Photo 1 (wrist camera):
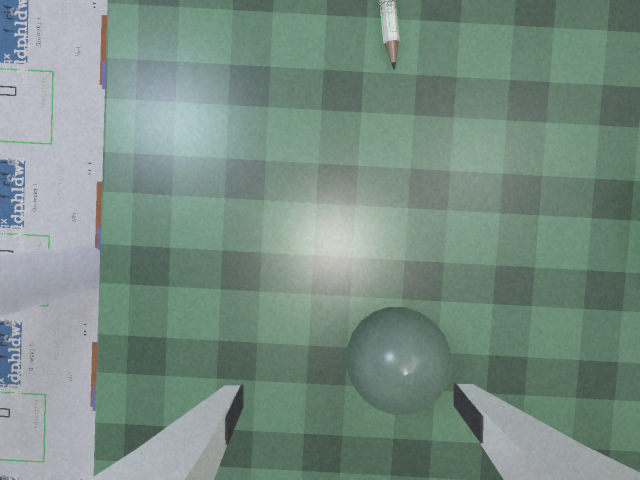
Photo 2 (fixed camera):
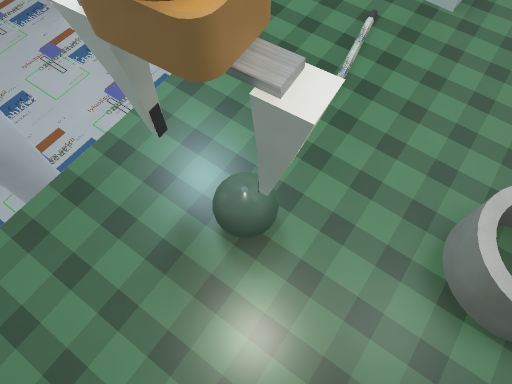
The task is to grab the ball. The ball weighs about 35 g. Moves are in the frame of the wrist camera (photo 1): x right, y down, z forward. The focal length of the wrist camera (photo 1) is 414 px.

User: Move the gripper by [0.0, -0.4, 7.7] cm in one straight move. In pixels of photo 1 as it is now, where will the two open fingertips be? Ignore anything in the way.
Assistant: [269, 336] and [408, 336]

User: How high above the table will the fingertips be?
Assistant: -1.4 cm

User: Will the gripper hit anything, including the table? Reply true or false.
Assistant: true

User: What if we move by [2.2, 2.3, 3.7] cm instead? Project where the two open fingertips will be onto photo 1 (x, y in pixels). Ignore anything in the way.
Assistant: [306, 414] and [476, 413]

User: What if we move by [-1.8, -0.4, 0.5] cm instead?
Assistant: [199, 381] and [403, 380]

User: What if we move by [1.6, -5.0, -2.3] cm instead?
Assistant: [279, 264] and [525, 262]

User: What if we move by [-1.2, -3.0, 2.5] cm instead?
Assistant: [227, 304] and [407, 302]

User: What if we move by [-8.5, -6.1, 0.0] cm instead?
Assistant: [14, 231] and [224, 230]
